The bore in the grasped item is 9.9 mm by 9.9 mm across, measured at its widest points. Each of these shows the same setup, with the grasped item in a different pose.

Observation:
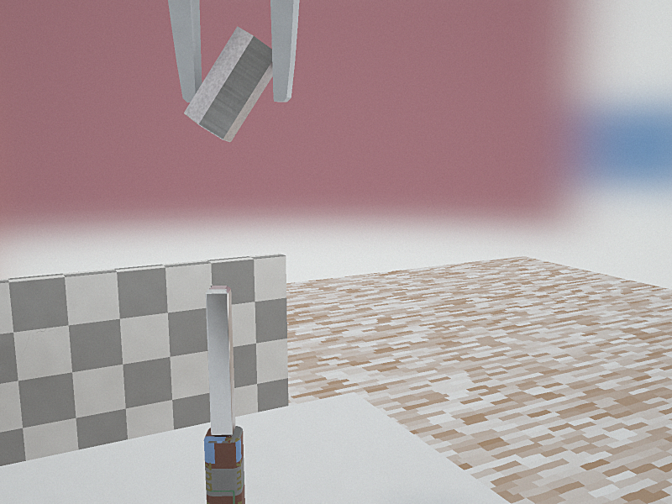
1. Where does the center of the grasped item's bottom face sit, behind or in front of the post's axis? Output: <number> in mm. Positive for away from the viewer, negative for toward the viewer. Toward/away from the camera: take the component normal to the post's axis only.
+5
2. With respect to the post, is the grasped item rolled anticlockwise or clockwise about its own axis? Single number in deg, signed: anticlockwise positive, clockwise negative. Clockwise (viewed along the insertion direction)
+21
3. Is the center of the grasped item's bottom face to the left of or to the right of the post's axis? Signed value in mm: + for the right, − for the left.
-2
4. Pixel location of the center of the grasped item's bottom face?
(207, 128)
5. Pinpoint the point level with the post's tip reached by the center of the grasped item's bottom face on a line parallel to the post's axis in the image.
(213, 285)
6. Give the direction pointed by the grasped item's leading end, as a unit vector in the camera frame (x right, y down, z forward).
[-0.56, 0.82, 0.13]

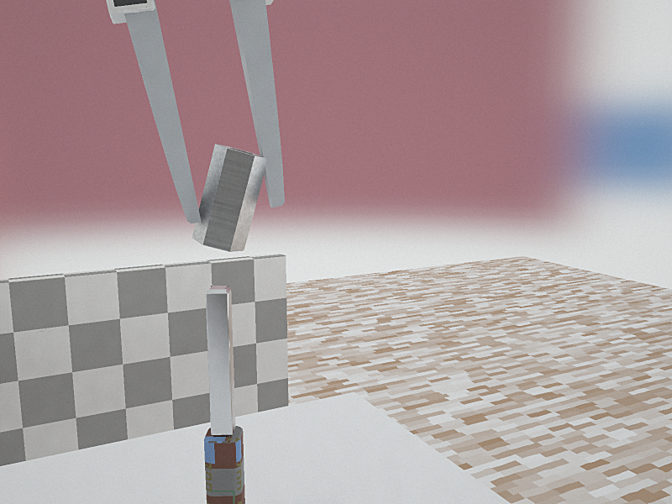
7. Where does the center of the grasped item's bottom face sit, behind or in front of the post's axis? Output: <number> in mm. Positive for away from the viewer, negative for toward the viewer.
+3
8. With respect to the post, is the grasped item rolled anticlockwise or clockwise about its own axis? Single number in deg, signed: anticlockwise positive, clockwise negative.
+6
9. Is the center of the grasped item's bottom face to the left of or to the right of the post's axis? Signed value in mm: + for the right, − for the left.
+1
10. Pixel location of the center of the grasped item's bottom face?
(218, 244)
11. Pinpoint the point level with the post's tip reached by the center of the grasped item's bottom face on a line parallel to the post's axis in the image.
(219, 285)
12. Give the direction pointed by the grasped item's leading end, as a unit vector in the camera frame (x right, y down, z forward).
[-0.27, 0.95, 0.16]

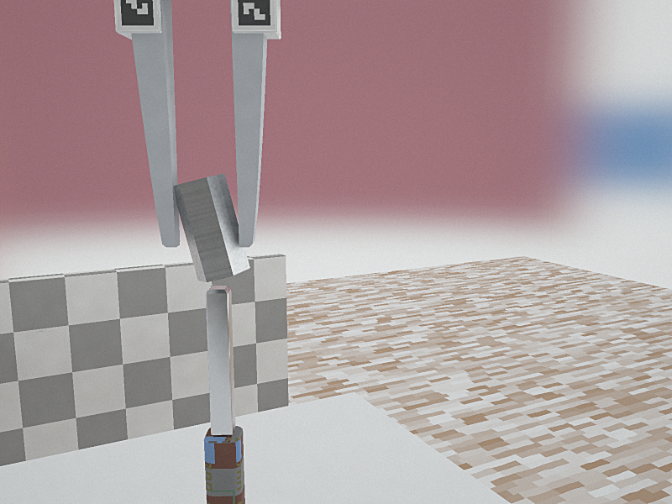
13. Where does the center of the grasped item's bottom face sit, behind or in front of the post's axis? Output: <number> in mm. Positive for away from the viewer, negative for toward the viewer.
-4
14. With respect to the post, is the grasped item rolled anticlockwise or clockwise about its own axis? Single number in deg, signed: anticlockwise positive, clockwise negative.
0
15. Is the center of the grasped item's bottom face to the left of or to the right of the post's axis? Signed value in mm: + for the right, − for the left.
+3
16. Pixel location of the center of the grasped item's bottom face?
(224, 274)
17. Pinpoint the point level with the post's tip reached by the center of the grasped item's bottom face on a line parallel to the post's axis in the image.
(224, 289)
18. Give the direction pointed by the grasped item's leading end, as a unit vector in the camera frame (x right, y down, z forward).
[0.24, 0.96, 0.14]

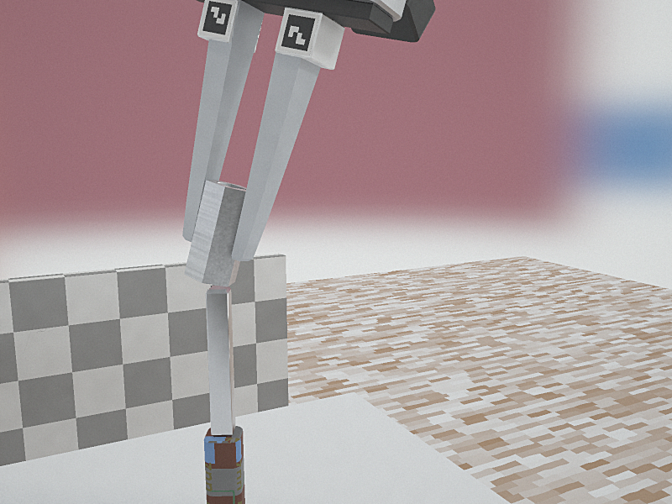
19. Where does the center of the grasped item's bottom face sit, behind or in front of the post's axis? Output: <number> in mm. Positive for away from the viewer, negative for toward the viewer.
+2
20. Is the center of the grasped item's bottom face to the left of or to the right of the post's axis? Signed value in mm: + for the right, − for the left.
-3
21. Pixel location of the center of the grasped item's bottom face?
(209, 278)
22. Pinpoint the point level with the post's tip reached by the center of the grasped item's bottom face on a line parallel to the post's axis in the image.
(210, 286)
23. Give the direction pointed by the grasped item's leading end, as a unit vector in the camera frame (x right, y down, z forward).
[-0.26, 0.95, 0.16]
